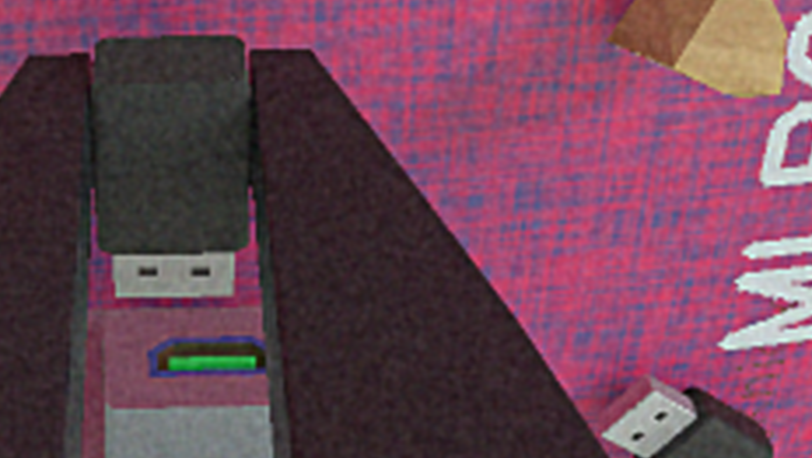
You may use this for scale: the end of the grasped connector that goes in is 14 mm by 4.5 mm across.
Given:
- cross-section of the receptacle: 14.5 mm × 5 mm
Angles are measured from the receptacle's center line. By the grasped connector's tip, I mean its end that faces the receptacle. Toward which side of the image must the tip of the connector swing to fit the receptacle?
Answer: Left
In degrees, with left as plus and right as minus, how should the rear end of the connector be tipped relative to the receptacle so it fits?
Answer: -2°
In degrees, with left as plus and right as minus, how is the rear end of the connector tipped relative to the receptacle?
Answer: +2°
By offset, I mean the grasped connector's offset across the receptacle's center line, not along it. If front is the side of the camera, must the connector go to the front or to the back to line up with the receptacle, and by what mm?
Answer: To the back, 3.7 mm.
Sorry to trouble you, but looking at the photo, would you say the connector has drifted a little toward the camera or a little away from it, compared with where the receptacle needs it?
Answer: toward
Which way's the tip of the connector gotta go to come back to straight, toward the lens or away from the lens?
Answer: Toward
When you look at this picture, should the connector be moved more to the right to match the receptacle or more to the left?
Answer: right
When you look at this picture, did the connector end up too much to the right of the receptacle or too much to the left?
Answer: left
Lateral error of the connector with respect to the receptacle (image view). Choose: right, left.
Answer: Left
